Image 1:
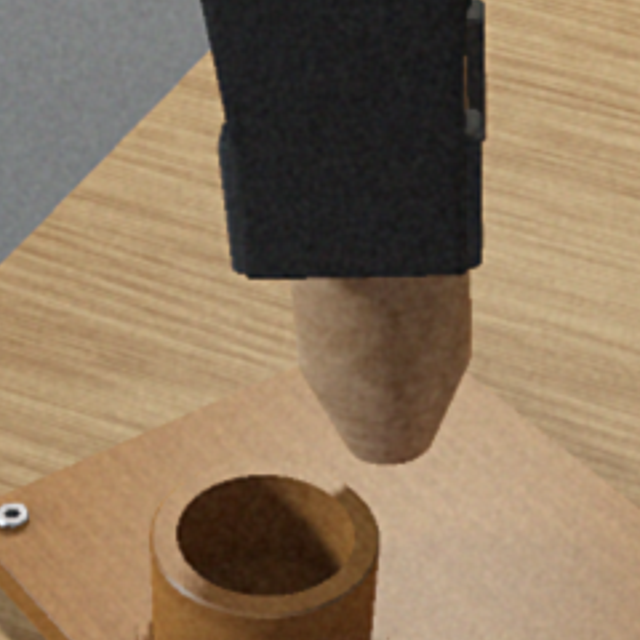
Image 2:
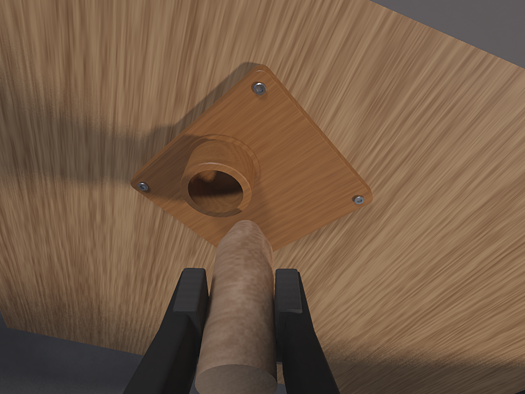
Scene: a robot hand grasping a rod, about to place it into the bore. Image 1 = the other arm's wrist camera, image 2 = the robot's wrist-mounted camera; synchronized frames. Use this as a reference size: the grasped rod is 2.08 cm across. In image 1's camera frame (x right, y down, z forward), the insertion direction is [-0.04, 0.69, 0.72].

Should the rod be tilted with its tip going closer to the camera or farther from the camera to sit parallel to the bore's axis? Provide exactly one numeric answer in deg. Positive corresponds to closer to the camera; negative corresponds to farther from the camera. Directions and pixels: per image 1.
-4

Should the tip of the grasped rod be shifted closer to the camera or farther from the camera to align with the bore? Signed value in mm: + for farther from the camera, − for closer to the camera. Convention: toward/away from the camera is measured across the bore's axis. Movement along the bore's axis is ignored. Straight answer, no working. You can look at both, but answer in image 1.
-11.7

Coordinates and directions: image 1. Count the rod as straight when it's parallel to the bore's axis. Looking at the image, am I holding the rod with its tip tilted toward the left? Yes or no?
No

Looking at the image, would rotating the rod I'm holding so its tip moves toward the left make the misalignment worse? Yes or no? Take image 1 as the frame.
No

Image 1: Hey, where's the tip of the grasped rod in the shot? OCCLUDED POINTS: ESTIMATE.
[389, 439]

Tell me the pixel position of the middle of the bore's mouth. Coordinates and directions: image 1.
[265, 533]

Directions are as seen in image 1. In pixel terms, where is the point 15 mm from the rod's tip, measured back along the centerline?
[383, 335]

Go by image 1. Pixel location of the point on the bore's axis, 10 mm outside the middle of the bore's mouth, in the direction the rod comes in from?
[266, 471]

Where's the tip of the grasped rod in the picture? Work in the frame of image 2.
[246, 230]

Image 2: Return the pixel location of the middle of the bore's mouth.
[215, 192]

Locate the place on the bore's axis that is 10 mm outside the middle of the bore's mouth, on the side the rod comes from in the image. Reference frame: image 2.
[210, 210]

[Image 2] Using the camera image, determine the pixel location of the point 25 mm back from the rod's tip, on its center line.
[243, 278]

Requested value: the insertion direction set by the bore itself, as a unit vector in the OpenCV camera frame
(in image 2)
[0.07, -0.66, 0.75]

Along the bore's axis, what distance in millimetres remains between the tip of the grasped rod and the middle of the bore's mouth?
6.2 mm

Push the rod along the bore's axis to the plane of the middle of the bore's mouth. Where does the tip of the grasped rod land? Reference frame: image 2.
[247, 219]

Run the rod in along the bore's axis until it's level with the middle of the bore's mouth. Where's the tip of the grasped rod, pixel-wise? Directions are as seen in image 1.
[386, 476]

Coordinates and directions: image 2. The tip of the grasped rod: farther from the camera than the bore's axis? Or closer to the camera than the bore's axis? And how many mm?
11.4 mm farther

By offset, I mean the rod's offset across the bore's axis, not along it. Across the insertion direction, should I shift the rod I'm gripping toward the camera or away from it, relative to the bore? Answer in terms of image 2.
I should shift it toward the camera.

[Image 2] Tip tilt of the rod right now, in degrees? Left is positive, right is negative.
+2°
